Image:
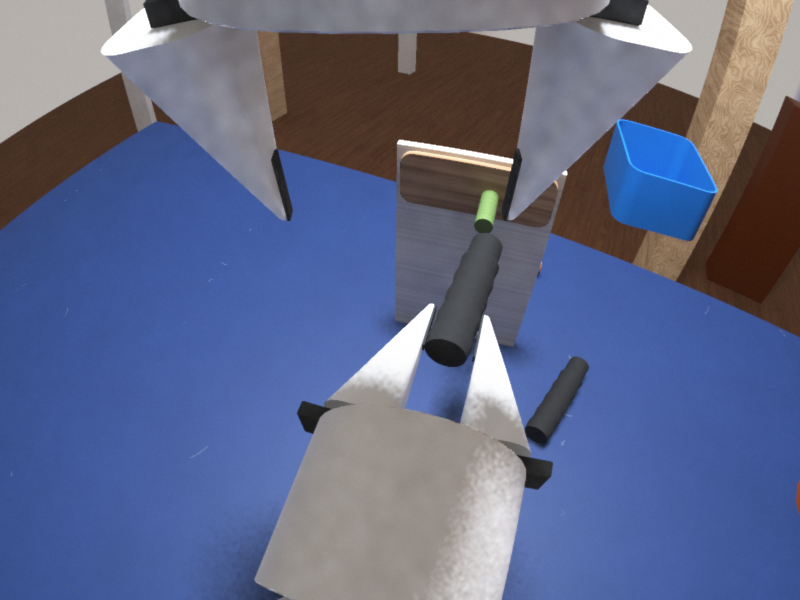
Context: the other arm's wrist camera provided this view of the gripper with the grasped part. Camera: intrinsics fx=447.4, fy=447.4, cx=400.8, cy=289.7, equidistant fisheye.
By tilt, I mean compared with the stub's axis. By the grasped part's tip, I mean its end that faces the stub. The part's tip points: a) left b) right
b
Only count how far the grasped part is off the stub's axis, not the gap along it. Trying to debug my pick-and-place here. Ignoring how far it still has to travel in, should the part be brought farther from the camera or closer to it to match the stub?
Closer
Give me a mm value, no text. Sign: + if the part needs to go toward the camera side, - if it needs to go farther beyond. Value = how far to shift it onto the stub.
3.8
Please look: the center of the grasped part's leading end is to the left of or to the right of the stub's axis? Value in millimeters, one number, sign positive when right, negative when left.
3.8
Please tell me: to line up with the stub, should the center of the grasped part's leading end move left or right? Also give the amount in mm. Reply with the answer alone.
left, 3.8 mm
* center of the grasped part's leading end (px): (487, 245)
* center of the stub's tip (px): (483, 226)
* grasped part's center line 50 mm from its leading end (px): (459, 317)
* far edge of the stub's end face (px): (481, 233)
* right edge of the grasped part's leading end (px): (502, 250)
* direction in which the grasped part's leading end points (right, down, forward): [0.36, -0.67, 0.64]
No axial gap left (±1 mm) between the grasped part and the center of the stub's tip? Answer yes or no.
no
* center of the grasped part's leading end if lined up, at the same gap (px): (480, 238)
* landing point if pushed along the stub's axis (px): (489, 233)
